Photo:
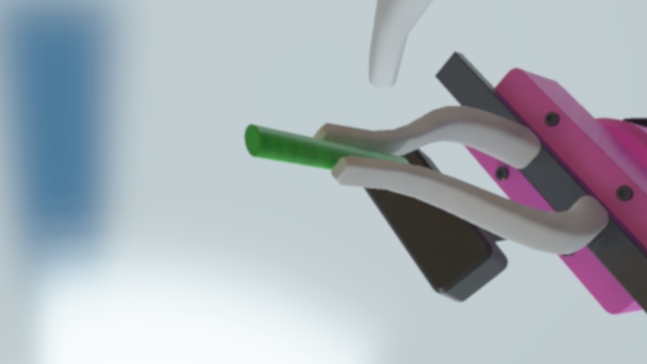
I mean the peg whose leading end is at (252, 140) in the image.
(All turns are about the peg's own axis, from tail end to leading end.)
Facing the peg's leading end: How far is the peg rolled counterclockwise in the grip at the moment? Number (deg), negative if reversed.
-17
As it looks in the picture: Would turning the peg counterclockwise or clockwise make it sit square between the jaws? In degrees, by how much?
17 deg counterclockwise
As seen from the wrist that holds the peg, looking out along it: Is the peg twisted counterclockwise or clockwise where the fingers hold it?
Counterclockwise
